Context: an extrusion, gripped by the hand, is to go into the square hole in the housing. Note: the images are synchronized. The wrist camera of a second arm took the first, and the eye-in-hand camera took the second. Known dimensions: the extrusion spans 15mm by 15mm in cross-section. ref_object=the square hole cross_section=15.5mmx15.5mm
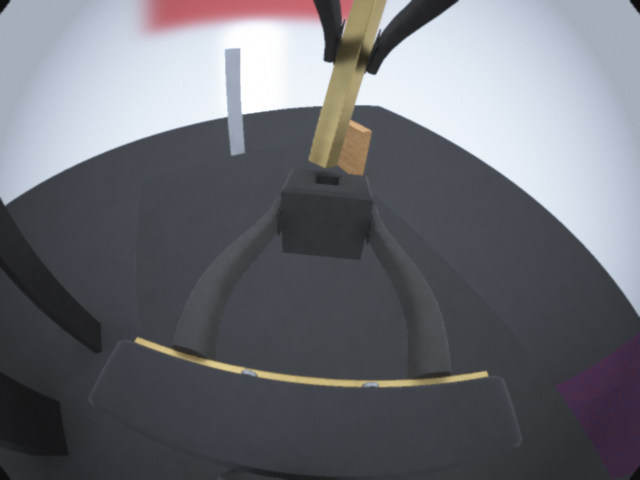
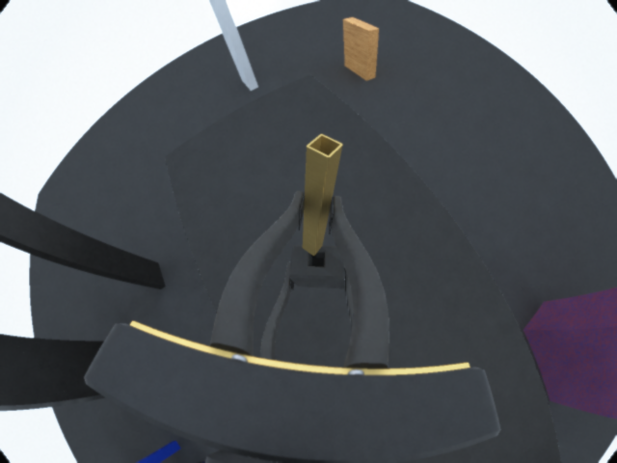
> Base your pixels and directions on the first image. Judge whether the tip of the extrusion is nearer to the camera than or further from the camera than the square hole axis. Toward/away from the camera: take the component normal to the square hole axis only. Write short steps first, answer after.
The first image: leading end at (322, 163), square hole at (327, 178)
The second image: leading end at (312, 246), square hole at (316, 258)
Let g be the gap along the axis, d the offset away from the first image's camera, and s the offset to the right in the first image
s ≈ -4.3 mm
In the first image it looks 10.6 mm out along the axis: 0.92 g + 0.4 d + 0.01 s = 10.6
In the second image it looks 13.1 mm out along the axis: 0.34 g + 0.88 d - 0.34 s = 13.1
Solving: g = 7.0 mm, d = 10.5 mm
=> Further
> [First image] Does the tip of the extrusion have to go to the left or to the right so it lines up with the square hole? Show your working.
Leading end at (322, 163), square hole at (327, 178)
Gap along the axis ≈ 7.0 mm
Pushed straight in, it lands at (322, 172)
Its miss has a component of 6.3 px to the left
Scale that way ≈ 1.48 px/mm
Offset = 6.3 / 1.48 = 4.3 mm
=> Right
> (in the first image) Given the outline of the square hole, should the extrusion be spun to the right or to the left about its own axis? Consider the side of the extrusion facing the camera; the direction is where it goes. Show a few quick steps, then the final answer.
Across its leading end, its midline runs from (314, 159) to (331, 167)
Matched to the square hole, that would run from (312, 160) to (333, 165)
So it's rolled about 31° to the left
=> Right
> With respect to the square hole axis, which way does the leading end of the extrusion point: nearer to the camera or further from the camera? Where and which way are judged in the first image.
Nearer
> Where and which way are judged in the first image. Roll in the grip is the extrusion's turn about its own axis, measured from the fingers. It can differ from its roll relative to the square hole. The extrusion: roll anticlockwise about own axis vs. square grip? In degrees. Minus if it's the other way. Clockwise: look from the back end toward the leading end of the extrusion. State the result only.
-29
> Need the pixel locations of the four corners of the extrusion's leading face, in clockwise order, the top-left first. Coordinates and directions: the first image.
(307, 160), (319, 158), (337, 165), (325, 168)
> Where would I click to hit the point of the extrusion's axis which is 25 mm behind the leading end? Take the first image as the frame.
(332, 128)
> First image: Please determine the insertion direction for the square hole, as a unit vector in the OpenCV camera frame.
[-0.07, 0.78, 0.62]
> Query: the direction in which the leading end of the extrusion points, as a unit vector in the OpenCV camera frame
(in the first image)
[-0.25, 0.80, 0.54]
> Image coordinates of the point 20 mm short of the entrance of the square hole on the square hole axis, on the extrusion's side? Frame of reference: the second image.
(314, 251)
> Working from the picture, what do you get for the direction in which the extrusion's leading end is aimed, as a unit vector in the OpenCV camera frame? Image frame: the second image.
[-0.04, 0.49, 0.87]
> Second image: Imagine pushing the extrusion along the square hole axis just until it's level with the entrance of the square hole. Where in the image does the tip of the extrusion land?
(313, 249)
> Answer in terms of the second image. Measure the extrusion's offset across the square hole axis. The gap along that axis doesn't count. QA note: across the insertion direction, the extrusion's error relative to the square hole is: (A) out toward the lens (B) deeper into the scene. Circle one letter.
B
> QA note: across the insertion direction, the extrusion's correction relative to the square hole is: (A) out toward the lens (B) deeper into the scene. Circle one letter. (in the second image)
A
